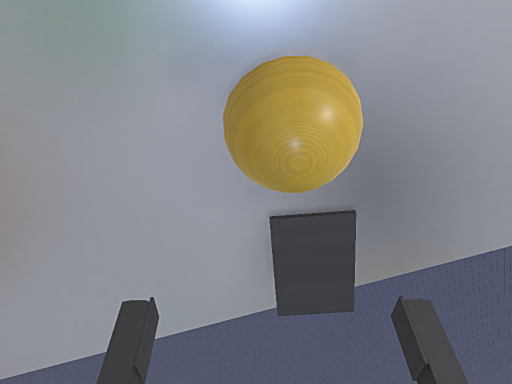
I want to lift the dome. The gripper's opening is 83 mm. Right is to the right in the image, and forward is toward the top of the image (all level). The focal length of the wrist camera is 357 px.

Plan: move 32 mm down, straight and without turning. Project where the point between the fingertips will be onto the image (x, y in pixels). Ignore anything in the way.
(271, 238)

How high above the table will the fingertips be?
63 mm

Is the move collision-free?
Yes

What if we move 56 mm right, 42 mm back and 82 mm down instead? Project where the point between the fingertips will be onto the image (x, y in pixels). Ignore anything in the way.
(358, 224)

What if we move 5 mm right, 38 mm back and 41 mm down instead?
(278, 277)
